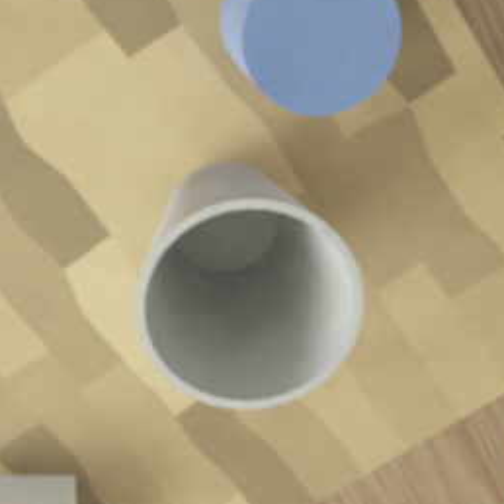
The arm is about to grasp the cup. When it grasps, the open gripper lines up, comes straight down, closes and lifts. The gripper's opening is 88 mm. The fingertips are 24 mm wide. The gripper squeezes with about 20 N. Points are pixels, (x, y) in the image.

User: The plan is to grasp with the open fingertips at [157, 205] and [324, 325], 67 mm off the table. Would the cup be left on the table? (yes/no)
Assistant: no
